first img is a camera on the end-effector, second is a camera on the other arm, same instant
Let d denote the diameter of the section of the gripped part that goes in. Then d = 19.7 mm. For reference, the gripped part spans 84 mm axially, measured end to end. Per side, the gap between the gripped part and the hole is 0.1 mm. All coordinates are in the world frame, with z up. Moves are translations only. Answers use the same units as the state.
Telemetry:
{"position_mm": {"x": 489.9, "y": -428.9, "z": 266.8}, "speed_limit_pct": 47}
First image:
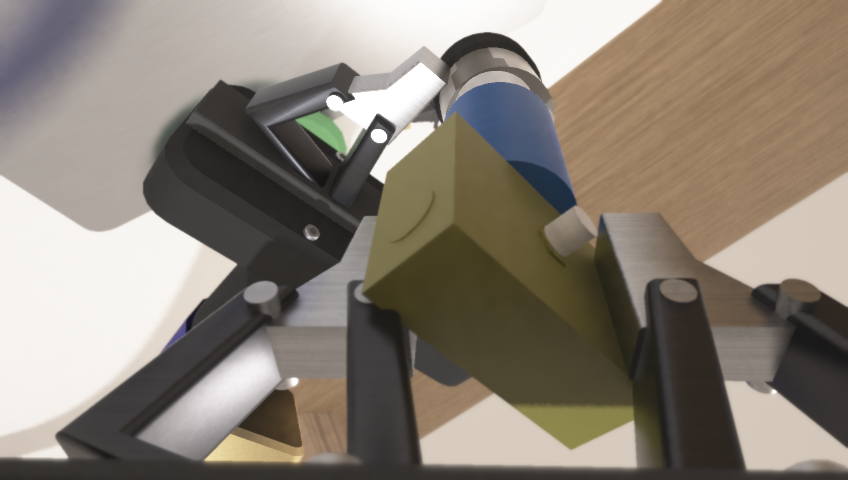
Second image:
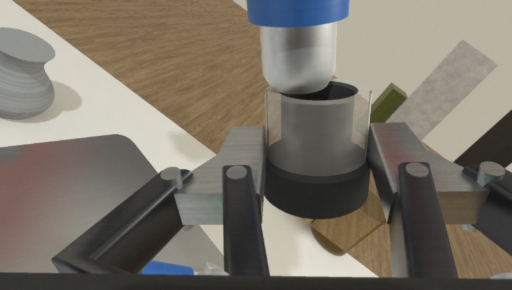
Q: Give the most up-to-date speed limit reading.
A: 47%

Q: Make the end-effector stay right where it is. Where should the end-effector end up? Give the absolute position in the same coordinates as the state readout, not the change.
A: {"x": 489.9, "y": -428.9, "z": 266.8}
